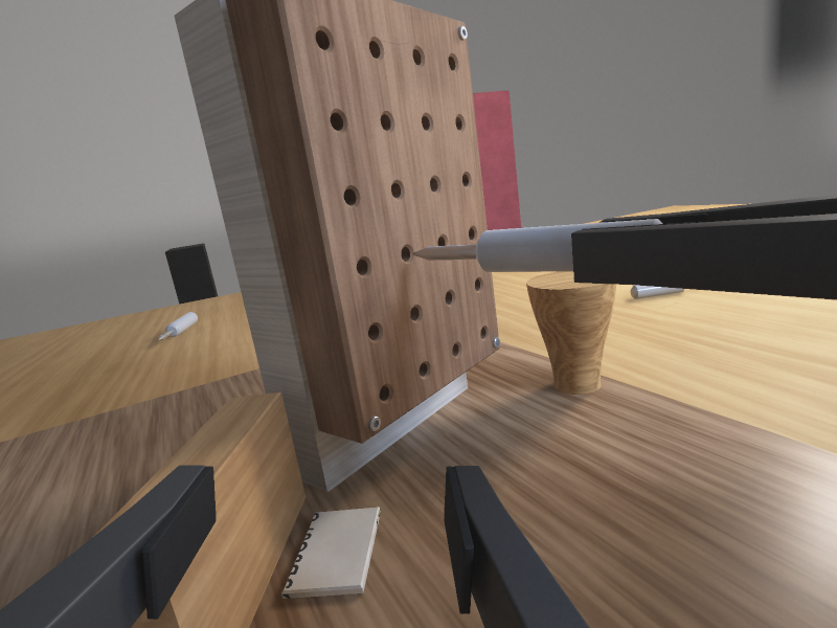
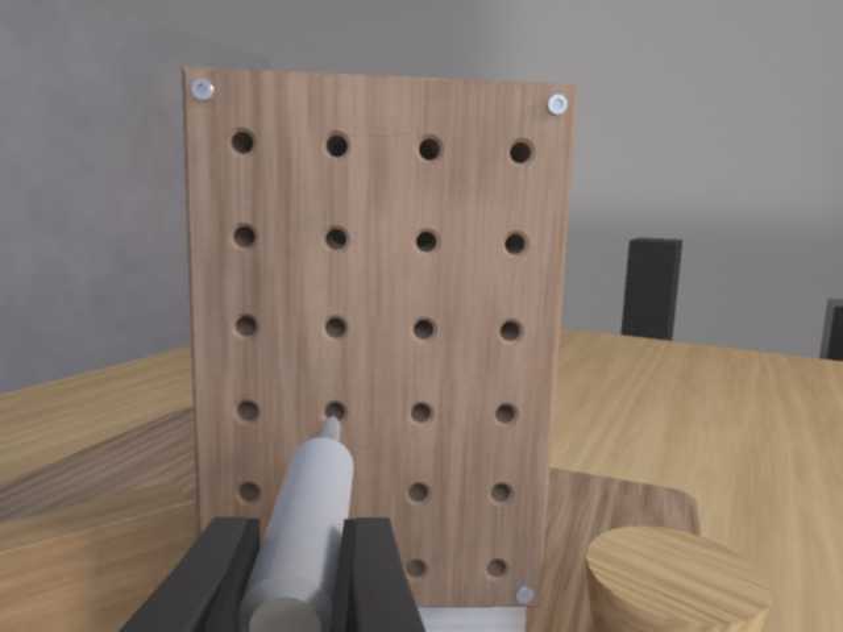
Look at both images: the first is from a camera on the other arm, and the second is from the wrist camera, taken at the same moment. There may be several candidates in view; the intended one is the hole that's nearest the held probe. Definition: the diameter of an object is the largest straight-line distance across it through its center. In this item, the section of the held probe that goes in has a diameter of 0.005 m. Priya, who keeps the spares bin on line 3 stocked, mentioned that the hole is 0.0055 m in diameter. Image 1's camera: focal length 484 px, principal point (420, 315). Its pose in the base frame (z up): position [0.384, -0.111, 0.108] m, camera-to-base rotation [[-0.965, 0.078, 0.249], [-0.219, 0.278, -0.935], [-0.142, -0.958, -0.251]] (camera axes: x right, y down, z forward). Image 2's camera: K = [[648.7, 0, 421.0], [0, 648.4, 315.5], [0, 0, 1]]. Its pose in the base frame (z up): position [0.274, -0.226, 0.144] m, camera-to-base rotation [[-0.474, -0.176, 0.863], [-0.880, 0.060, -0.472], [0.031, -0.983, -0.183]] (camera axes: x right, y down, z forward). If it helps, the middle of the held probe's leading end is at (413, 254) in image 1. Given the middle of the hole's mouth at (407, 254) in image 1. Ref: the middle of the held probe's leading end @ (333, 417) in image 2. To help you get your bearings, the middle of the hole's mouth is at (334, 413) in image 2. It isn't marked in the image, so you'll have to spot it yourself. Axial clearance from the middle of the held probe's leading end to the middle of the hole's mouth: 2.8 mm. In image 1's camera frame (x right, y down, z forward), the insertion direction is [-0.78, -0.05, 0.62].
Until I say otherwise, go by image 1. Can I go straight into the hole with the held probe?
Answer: Yes. It's lined up and straight, so guide it straight in.
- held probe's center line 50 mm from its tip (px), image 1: (538, 249)
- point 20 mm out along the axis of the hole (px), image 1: (451, 252)
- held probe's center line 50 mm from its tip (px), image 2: (313, 506)
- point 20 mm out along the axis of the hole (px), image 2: (328, 441)
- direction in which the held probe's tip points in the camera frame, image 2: [-0.06, -0.19, 0.98]
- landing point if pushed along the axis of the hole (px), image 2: (334, 413)
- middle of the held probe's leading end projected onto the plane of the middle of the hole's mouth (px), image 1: (407, 254)
